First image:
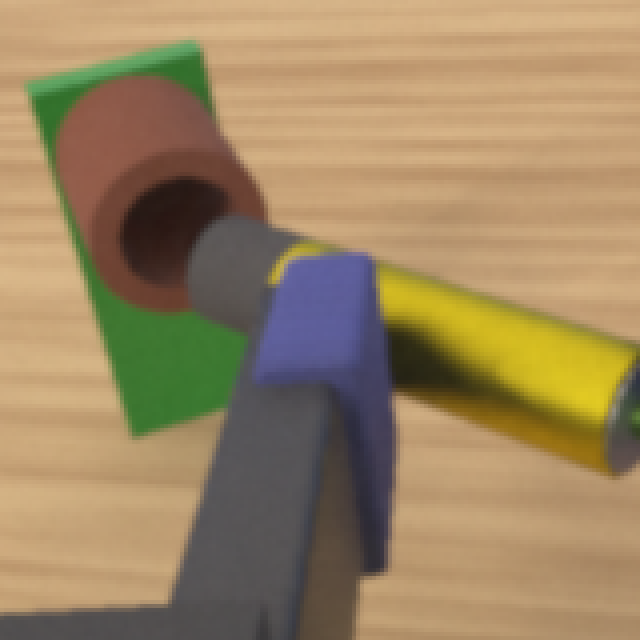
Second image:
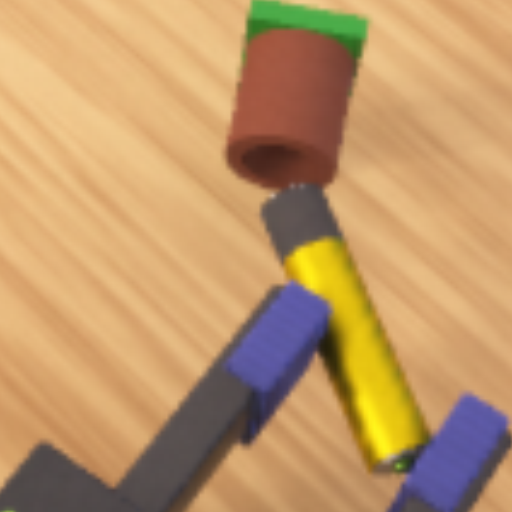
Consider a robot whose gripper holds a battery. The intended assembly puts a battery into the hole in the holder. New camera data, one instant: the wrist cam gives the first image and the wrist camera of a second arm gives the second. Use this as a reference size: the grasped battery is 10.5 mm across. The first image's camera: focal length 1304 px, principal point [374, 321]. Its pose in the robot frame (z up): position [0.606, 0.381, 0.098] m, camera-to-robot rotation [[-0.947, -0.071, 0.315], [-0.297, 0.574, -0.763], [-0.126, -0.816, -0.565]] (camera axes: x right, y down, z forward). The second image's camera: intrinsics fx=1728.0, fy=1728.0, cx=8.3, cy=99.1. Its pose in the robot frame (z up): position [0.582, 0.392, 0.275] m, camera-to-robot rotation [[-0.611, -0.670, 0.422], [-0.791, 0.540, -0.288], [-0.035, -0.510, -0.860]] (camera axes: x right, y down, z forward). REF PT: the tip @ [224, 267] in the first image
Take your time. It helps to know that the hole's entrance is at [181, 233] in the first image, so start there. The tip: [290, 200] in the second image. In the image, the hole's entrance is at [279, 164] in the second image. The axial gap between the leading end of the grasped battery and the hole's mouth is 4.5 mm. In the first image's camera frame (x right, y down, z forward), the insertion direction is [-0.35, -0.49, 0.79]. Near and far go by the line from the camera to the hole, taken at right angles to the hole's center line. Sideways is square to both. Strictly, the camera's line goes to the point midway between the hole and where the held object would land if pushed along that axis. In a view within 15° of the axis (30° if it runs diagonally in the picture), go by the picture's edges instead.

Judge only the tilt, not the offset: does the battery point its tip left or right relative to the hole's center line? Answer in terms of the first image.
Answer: Left
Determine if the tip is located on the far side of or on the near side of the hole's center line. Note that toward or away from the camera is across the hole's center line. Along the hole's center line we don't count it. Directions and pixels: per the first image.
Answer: Far side
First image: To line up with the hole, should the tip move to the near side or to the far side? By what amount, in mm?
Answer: 2.9 mm to the near side
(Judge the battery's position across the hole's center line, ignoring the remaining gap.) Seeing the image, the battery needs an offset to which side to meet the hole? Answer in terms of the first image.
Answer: The left
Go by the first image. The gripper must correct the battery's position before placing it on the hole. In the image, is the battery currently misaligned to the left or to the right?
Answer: To the right
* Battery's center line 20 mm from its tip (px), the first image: [390, 326]
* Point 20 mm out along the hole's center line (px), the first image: [237, 339]
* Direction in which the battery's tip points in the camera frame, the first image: [-0.78, -0.28, 0.56]
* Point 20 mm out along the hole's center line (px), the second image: [257, 279]
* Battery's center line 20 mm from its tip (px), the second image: [339, 313]
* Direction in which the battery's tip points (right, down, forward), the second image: [-0.29, -0.82, 0.49]
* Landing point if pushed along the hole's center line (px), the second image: [295, 175]
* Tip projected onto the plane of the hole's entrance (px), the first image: [212, 246]
